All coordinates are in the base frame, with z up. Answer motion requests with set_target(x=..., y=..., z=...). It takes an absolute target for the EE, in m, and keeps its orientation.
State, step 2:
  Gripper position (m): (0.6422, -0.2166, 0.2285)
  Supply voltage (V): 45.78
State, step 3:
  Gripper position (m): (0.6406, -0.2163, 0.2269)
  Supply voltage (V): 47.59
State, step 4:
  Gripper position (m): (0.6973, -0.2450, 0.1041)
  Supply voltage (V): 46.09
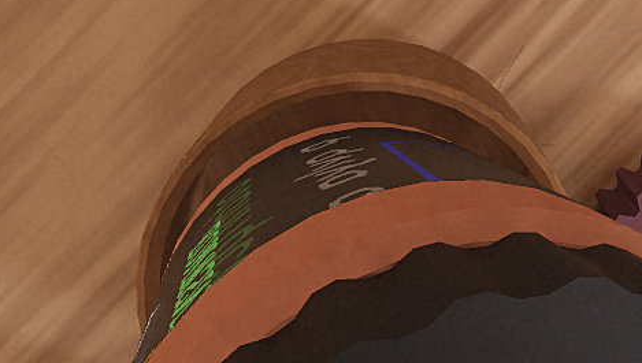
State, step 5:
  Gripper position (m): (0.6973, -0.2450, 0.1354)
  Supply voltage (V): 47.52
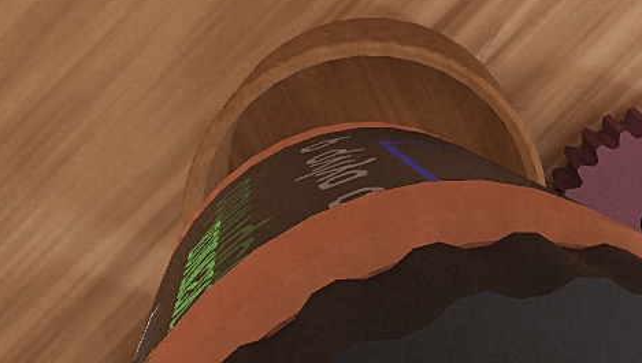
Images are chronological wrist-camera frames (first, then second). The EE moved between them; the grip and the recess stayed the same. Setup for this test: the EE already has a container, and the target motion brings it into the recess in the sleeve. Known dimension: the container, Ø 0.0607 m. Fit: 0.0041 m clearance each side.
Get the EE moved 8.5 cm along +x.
set_target(x=0.7823, y=-0.2450, z=0.1354)
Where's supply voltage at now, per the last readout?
47.52 V
